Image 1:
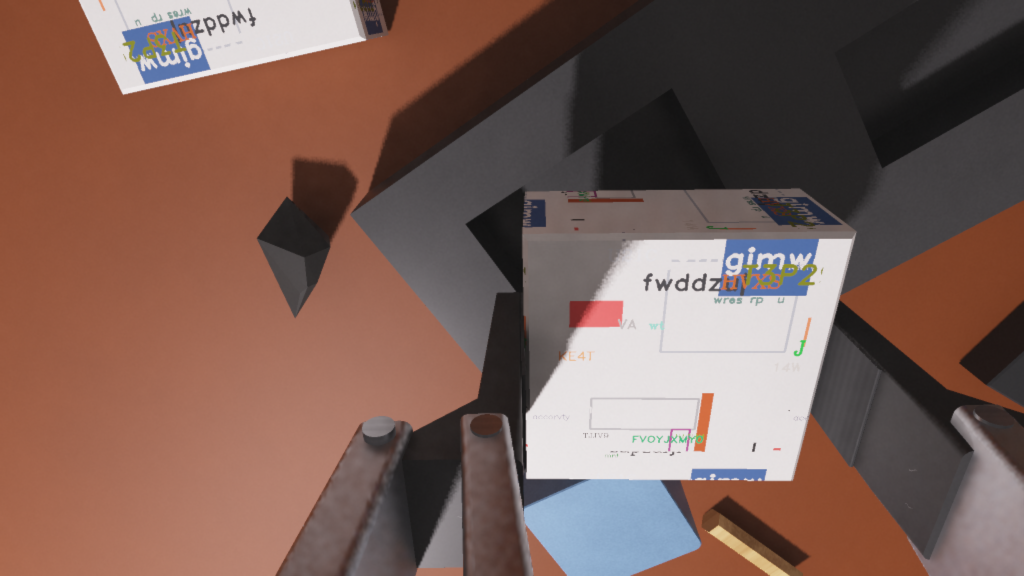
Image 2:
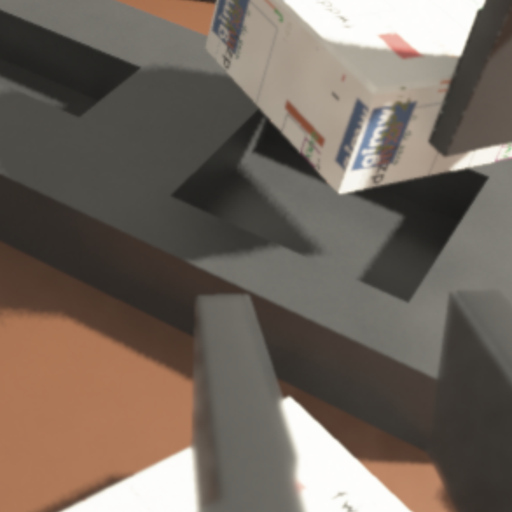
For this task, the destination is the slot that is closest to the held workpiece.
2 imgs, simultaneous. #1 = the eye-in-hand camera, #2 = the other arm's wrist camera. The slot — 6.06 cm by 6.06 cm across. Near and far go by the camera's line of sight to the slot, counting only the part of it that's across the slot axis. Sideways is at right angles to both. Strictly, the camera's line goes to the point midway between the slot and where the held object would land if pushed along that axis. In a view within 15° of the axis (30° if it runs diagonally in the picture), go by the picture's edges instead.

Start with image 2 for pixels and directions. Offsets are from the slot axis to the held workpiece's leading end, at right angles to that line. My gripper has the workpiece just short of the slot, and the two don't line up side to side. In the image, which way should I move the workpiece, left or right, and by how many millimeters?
Left, 2 mm
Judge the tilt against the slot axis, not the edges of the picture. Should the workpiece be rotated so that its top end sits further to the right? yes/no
no
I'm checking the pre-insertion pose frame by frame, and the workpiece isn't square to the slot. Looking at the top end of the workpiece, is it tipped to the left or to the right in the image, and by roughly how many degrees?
To the right, about 2°
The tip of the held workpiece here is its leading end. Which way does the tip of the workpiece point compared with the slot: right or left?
Left
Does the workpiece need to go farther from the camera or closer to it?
Closer to the camera, by 6 mm.
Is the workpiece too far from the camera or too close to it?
Too far from the camera, by 6 mm.
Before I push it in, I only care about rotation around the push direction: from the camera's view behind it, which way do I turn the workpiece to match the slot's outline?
Counterclockwise
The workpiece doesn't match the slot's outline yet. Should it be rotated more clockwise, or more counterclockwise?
It should be rotated more counterclockwise.
